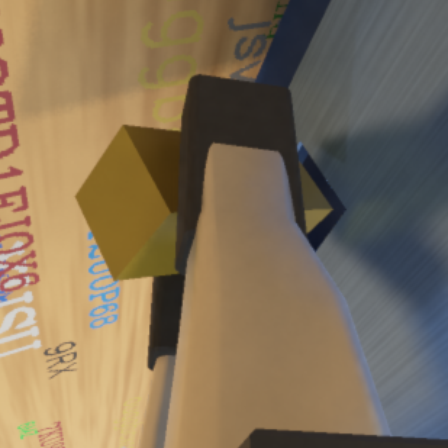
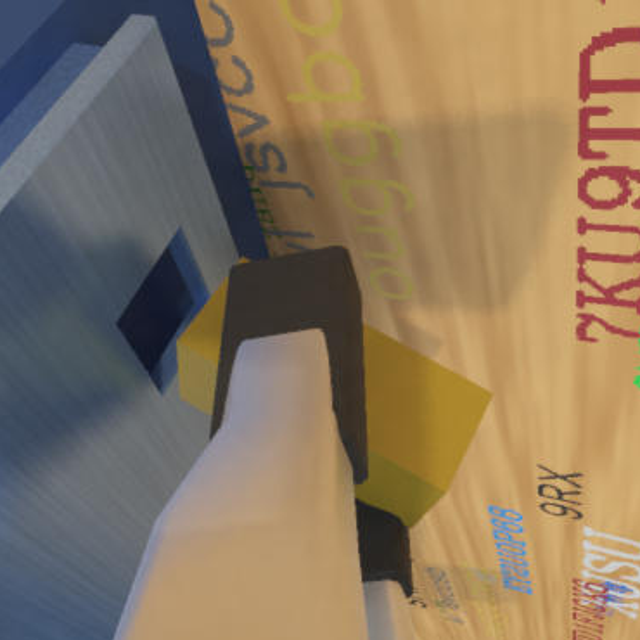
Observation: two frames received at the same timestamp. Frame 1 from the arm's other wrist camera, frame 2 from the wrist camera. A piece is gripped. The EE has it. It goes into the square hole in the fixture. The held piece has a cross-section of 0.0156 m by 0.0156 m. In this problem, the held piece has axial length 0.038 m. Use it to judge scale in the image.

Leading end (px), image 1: (282, 202)
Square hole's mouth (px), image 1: (303, 203)
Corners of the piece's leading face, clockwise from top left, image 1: (287, 143), (332, 209), (277, 261), (237, 197)
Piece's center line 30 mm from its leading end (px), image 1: (159, 203)
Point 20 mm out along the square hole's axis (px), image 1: (213, 218)
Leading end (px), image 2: (209, 329)
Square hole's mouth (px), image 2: (171, 314)
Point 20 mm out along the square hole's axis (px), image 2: (301, 348)
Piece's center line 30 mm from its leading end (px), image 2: (401, 436)
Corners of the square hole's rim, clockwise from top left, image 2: (180, 230), (213, 307), (162, 392), (118, 323)
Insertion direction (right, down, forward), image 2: [-0.92, -0.26, 0.30]
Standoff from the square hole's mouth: 5.7 mm
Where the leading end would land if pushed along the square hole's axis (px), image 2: (174, 320)
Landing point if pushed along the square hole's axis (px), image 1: (306, 198)

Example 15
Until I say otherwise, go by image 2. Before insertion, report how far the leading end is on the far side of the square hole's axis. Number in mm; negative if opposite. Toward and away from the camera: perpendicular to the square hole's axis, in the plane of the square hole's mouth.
1.2

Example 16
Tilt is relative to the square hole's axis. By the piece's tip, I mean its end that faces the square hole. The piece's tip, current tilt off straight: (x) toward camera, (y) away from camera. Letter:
x

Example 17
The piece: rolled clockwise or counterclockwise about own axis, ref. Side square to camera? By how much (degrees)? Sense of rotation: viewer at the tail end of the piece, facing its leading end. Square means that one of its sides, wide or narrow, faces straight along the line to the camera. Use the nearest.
Clockwise, 28.0°

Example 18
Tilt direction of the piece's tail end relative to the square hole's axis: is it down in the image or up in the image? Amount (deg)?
Down, 14.0°

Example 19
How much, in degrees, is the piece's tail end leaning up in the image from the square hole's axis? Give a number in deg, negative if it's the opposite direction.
-14.0

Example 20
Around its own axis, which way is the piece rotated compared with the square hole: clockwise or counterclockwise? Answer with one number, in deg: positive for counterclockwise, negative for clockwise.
-2.4

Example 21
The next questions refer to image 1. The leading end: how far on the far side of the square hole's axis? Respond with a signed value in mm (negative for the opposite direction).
-1.1

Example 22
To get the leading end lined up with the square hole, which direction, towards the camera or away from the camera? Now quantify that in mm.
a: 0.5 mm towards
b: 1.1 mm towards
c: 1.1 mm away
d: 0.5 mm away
c

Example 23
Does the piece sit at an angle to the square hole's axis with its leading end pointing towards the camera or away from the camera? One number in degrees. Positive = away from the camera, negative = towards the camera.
17.9

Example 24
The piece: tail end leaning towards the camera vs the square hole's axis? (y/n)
Yes
